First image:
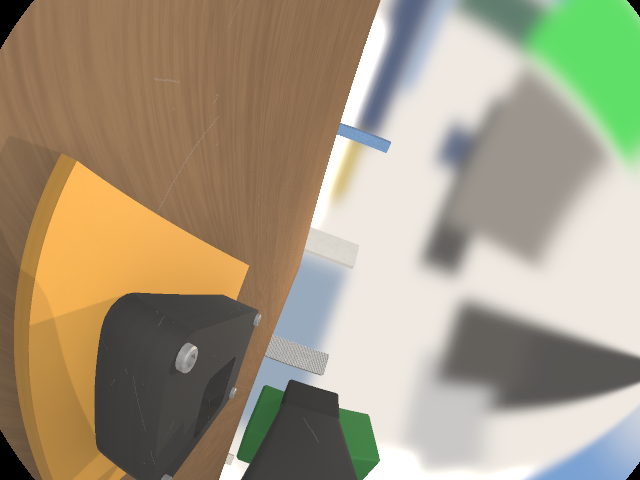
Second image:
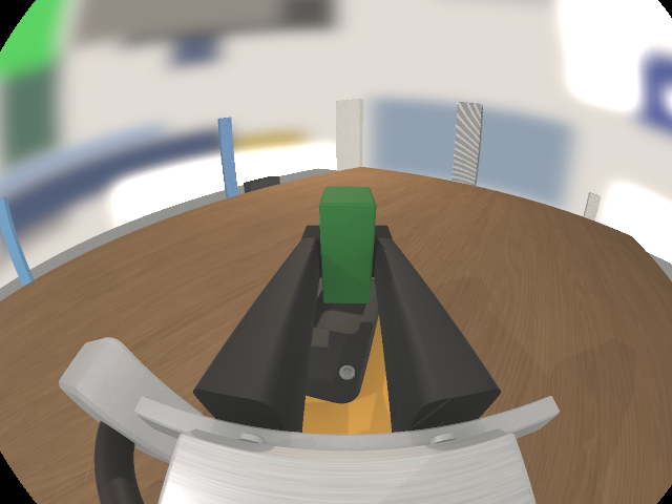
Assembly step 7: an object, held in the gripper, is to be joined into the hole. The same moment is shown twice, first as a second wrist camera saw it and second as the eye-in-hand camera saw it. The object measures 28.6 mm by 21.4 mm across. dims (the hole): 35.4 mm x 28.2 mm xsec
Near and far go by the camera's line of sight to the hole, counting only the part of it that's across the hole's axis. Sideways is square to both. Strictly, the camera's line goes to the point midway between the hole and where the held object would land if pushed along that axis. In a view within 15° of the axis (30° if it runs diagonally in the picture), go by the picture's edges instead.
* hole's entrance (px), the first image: [215, 395]
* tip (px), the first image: [250, 420]
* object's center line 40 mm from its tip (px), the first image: [347, 447]
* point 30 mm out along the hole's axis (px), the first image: [289, 423]
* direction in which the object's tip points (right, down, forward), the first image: [-0.93, -0.36, -0.02]
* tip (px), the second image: [346, 286]
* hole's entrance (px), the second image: [338, 307]
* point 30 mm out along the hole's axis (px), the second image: [337, 260]
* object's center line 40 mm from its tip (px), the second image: [347, 210]
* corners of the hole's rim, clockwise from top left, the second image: [324, 286], [369, 292], [356, 335], [302, 324]
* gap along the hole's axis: 1.55 cm
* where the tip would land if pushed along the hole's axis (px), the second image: [346, 309]
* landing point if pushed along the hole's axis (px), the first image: [212, 404]

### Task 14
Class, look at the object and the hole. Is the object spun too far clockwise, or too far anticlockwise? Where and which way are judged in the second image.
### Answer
anticlockwise

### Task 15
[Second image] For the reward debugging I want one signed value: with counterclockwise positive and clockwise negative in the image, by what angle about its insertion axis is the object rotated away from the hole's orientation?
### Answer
14°

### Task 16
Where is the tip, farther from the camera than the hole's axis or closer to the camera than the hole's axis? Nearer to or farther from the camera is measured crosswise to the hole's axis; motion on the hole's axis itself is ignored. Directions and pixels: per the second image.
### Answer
closer

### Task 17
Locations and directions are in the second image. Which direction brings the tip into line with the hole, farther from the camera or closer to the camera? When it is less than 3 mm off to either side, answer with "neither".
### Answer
neither
